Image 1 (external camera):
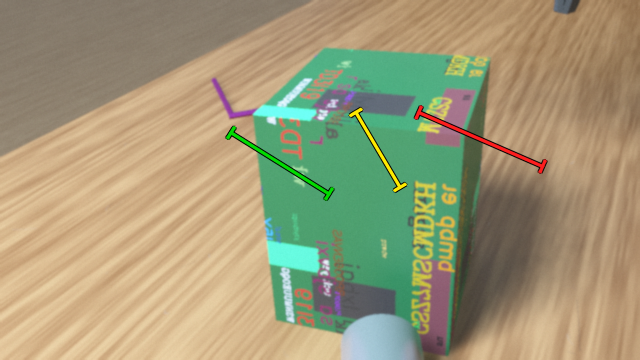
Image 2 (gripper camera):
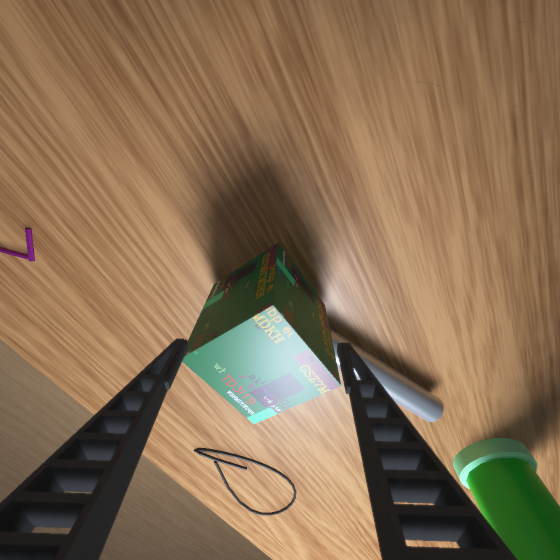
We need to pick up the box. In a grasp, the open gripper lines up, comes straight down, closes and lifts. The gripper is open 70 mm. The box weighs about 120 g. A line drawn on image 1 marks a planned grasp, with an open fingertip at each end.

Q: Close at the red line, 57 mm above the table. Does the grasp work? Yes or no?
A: No
